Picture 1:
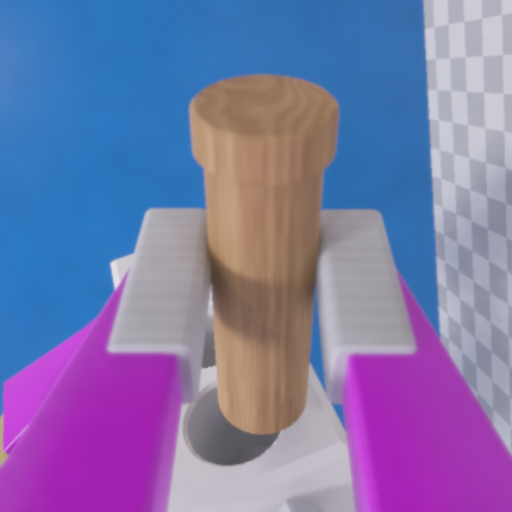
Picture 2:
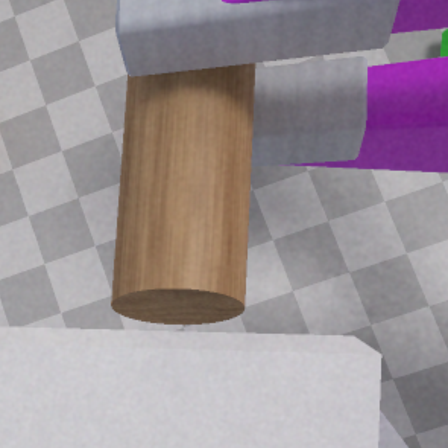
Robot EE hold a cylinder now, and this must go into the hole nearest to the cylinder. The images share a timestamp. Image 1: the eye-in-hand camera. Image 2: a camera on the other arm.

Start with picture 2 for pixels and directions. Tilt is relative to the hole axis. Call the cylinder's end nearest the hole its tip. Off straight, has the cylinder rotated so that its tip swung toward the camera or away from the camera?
Toward the camera
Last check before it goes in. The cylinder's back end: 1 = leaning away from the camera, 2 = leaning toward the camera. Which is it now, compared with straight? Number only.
1
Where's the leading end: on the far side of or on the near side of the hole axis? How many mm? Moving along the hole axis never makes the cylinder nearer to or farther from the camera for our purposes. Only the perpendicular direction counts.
Far side, 6.0 mm
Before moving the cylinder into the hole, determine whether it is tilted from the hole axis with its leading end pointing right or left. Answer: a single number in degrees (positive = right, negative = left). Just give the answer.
-1
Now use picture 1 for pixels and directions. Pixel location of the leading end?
[262, 394]
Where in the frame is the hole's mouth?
[234, 416]
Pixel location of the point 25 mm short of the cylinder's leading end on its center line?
[263, 293]
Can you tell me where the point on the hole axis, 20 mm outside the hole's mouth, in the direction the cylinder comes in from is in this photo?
[210, 343]
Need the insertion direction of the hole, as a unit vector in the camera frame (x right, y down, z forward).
[0.17, 0.81, 0.56]
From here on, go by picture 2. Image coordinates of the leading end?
[176, 308]
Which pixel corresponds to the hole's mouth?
[176, 341]
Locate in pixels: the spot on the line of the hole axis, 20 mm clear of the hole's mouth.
[181, 167]
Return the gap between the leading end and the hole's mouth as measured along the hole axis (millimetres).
4.4 mm
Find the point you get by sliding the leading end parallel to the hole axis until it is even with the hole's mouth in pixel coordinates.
[175, 344]
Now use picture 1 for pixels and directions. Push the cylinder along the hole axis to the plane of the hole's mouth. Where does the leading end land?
[266, 410]
